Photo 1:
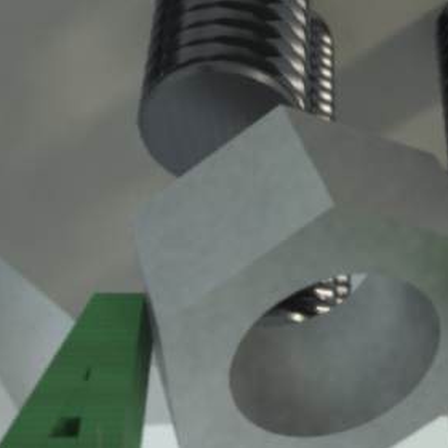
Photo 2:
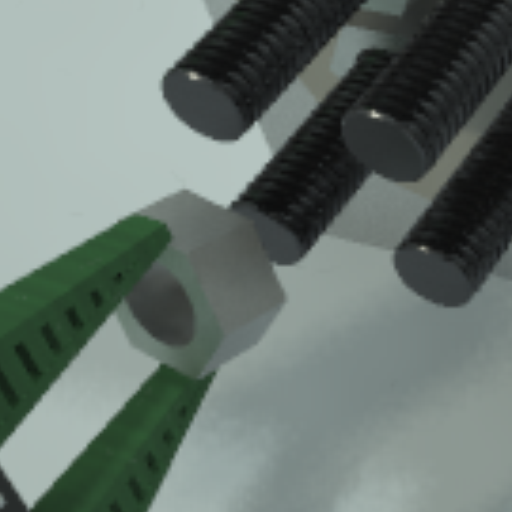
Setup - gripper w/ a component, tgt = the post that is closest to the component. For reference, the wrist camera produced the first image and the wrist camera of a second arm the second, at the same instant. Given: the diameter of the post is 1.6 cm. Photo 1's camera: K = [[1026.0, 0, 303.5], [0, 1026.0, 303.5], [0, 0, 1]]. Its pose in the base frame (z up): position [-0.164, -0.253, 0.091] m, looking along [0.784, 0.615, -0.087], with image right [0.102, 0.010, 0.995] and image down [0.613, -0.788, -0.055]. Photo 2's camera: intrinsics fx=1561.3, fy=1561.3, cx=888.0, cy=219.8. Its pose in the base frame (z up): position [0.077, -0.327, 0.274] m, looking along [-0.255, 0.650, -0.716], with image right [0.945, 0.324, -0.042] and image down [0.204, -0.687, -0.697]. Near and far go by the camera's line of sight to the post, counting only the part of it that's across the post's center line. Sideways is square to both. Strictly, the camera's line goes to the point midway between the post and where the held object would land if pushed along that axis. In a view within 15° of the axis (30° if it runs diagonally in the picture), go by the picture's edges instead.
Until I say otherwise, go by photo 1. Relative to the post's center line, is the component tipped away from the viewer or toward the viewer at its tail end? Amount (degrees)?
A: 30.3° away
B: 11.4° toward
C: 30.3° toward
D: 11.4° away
B
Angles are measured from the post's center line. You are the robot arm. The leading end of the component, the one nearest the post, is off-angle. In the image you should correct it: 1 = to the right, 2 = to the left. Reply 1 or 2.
1
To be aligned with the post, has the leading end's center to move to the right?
no
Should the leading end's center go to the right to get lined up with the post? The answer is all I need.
no
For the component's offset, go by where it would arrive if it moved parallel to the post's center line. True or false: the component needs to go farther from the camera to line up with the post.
False
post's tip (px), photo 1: (223, 134)
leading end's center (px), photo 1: (288, 252)
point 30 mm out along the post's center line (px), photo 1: (199, 415)
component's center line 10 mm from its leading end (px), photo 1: (322, 329)
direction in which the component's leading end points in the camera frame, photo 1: [-0.28, -0.64, 0.71]
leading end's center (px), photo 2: (223, 266)
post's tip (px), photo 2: (262, 237)
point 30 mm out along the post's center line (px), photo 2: (157, 361)
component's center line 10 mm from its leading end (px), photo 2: (175, 292)
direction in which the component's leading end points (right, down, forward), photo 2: [0.45, -0.40, 0.80]
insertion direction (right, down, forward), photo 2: [0.32, -0.69, 0.65]
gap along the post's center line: 12.3 mm
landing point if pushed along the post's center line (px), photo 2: (265, 217)
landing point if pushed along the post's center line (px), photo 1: (290, 152)
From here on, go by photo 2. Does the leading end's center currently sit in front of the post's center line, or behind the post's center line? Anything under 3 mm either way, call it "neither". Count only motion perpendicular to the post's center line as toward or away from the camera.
in front
